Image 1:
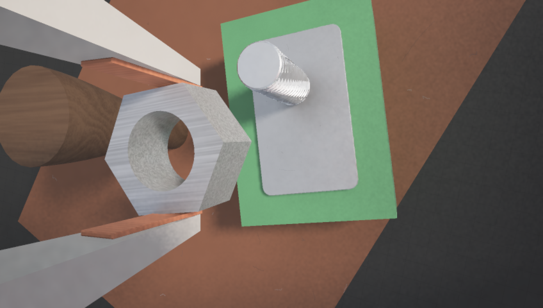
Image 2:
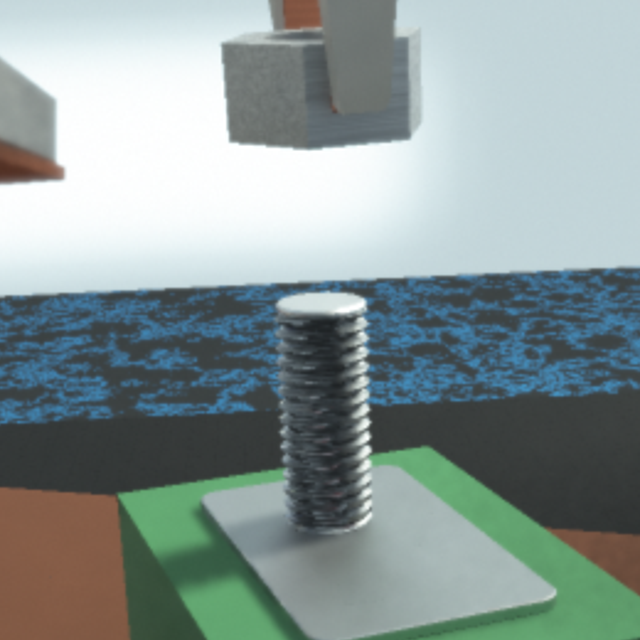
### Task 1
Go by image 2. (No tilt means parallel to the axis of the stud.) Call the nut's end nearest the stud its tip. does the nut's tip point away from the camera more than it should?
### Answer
yes
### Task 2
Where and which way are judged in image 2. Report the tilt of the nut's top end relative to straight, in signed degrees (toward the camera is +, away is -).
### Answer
+3.0°
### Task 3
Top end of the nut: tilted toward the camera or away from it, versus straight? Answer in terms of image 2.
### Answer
Toward
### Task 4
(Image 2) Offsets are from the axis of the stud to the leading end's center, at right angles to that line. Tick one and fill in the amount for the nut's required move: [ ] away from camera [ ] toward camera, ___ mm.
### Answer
Away from camera, 40.8 mm
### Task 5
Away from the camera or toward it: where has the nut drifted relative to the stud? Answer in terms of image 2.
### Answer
Toward it
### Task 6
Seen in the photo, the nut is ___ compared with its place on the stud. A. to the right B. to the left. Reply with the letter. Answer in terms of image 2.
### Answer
A
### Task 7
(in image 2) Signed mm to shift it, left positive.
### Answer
3.0 mm
